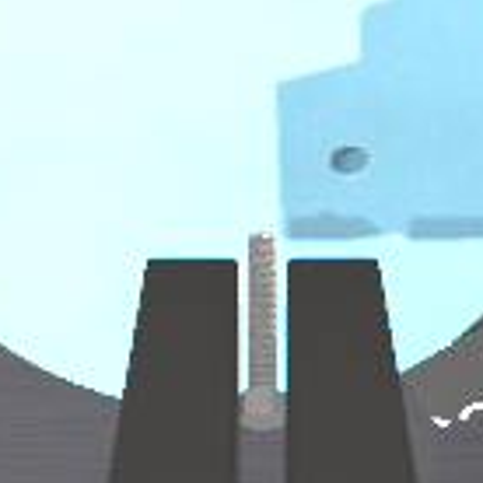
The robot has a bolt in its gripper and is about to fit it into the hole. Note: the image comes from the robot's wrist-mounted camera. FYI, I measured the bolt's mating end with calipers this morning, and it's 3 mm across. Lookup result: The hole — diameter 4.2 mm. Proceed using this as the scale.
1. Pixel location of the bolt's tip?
[261, 238]

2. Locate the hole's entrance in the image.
[349, 163]

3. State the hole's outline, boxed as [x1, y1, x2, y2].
[331, 148, 367, 177]

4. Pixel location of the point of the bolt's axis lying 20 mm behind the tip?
[263, 407]

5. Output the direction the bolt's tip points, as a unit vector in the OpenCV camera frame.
[-0.01, -0.89, 0.46]

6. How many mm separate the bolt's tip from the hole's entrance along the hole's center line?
14.4 mm

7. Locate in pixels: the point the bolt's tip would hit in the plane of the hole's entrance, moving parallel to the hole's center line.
[261, 155]

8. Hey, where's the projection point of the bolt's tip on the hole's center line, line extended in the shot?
[355, 245]

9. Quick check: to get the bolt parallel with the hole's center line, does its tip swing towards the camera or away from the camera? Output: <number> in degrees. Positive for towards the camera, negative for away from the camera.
-18

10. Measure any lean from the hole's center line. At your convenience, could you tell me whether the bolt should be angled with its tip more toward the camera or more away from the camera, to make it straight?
Away

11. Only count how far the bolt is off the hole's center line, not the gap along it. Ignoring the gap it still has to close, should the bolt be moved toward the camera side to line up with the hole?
No

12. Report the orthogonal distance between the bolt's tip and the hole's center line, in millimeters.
10.2 mm
